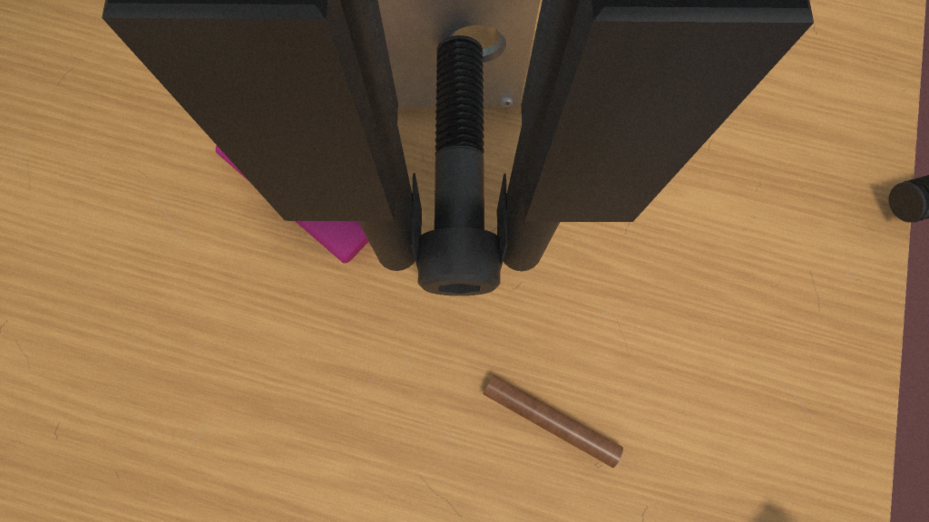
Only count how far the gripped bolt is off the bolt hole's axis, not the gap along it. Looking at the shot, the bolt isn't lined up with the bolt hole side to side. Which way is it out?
Left

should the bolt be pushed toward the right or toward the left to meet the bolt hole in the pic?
toward the right

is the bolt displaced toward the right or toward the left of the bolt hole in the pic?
toward the left
